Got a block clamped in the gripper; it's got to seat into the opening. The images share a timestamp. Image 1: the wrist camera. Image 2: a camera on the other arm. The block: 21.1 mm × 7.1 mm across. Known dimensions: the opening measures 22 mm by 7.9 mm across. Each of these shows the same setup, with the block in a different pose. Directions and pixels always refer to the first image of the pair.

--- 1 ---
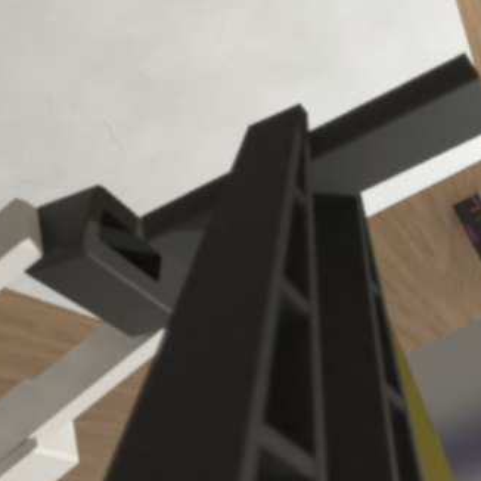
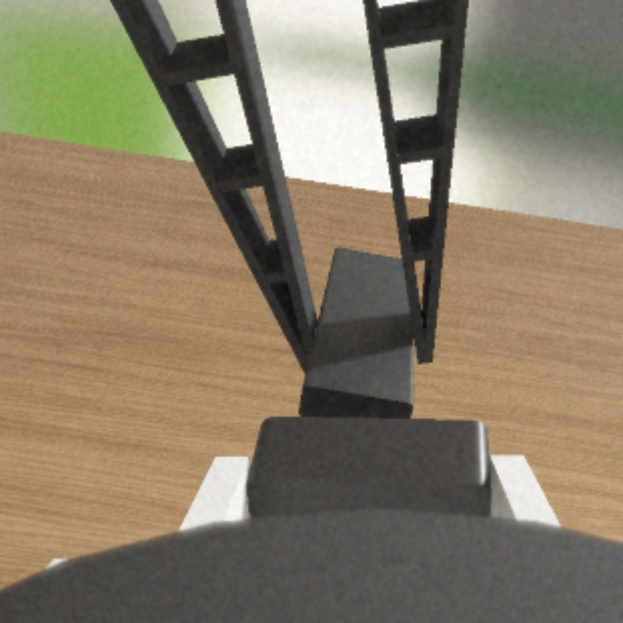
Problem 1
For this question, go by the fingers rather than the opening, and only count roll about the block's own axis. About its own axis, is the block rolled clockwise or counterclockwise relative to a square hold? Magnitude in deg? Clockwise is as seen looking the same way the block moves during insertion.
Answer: 19° counterclockwise
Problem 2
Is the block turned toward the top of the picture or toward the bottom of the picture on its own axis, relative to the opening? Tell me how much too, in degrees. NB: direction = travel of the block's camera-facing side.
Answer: 11° down
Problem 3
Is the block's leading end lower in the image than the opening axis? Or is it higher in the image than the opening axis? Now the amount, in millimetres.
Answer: 2 mm lower
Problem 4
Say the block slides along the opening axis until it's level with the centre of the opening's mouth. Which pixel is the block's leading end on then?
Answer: [134, 256]

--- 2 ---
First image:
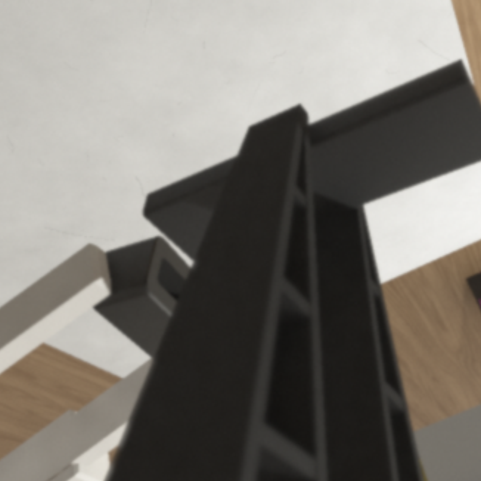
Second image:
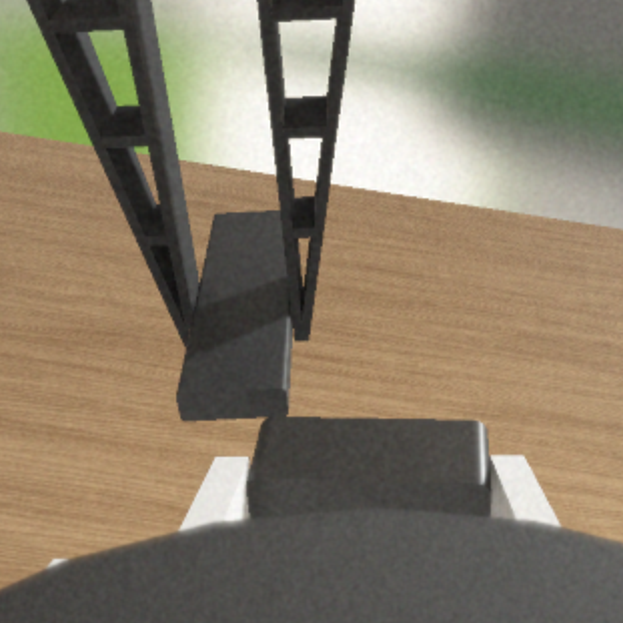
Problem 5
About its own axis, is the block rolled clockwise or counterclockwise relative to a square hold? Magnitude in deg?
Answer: 0°
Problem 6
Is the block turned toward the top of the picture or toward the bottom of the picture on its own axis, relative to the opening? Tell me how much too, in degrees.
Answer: 0°
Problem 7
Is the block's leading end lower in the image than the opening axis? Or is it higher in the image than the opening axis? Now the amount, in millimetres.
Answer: 15 mm higher
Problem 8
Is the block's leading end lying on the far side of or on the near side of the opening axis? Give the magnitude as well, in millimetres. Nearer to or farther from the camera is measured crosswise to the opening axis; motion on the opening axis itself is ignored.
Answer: 17 mm to the near side
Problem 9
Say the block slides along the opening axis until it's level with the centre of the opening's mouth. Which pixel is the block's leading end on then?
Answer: [131, 243]

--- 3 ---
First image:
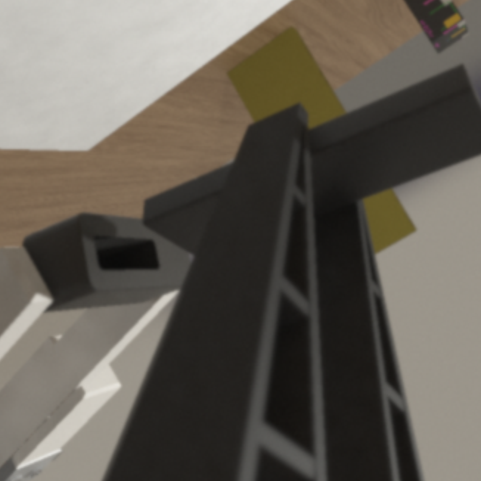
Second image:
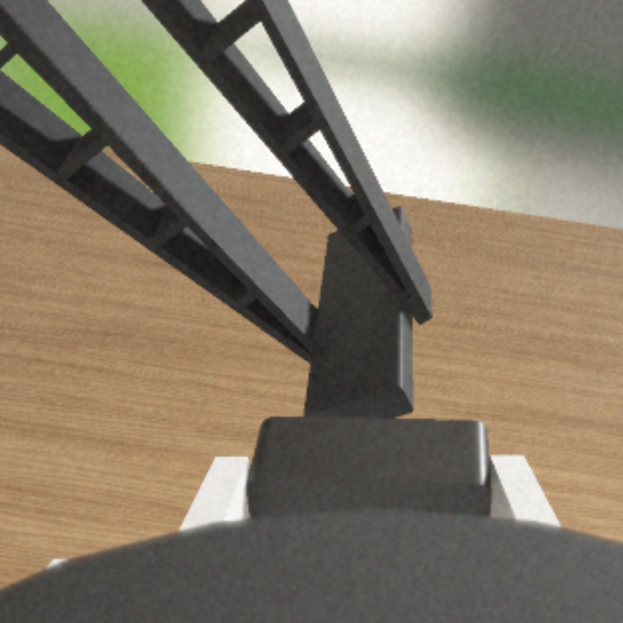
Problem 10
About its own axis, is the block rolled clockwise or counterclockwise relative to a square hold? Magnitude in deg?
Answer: 12° counterclockwise
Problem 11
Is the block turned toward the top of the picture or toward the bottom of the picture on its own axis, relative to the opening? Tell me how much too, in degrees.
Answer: 22° up
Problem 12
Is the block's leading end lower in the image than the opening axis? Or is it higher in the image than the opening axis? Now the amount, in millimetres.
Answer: 1 mm higher
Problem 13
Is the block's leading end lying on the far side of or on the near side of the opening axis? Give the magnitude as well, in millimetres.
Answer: 2 mm to the far side
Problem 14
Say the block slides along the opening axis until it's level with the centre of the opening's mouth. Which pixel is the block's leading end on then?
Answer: [131, 246]

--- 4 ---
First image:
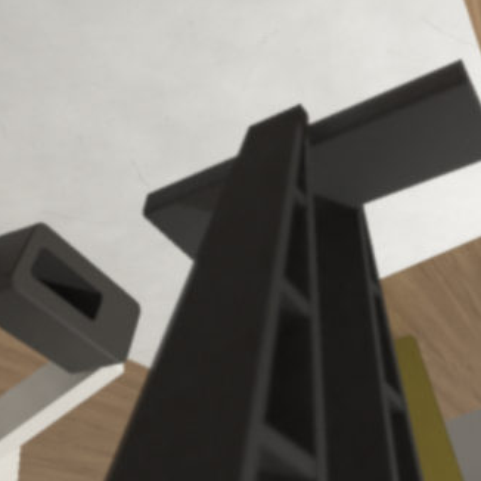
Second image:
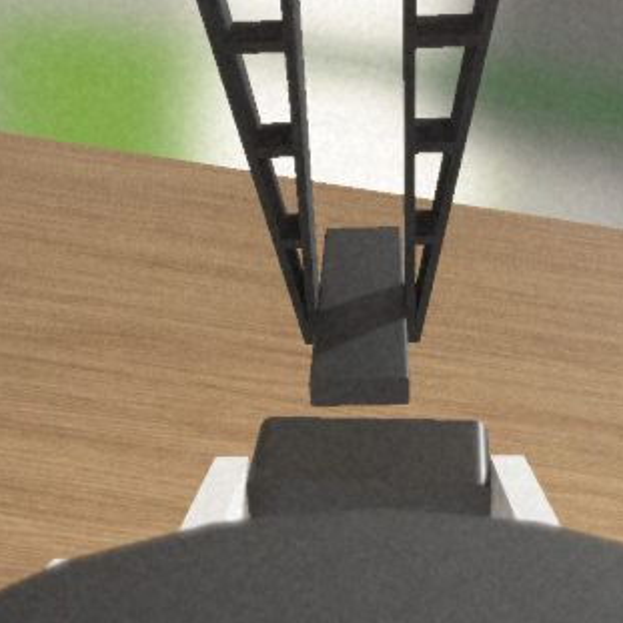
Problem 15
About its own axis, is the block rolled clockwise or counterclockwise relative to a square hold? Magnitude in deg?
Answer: 0°
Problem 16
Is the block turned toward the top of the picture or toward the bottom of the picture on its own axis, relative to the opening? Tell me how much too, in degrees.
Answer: 0°
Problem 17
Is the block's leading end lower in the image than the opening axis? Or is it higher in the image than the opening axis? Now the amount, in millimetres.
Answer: 5 mm higher
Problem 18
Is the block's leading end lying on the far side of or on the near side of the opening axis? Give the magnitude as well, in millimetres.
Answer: 6 mm to the far side
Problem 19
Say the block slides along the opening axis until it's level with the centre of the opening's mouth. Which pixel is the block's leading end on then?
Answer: [81, 257]

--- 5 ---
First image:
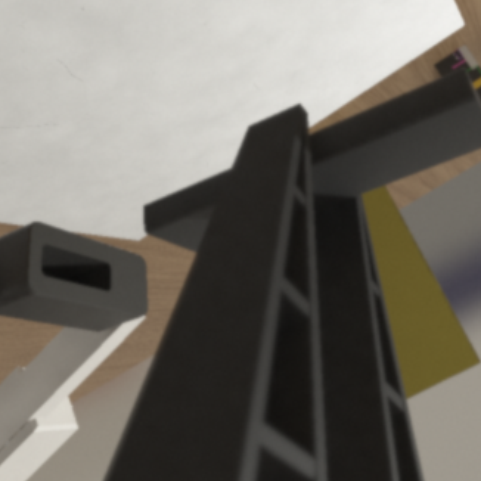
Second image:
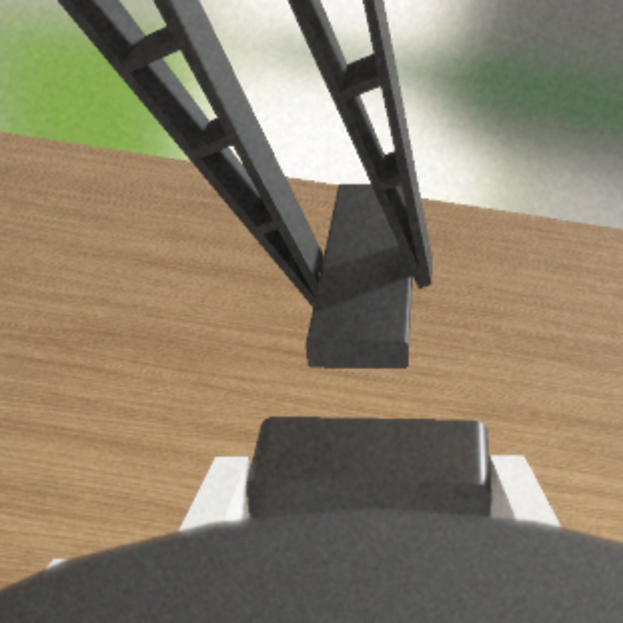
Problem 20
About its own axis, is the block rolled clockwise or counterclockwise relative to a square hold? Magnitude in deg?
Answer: 21° counterclockwise
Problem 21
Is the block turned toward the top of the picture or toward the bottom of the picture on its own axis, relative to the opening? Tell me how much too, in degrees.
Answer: 0°
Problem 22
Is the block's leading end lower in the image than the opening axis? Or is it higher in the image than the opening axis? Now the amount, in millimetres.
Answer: 0 mm
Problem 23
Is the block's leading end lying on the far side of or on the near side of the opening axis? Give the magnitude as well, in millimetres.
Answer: 0 mm
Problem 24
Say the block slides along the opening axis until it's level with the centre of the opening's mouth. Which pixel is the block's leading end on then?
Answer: [78, 269]
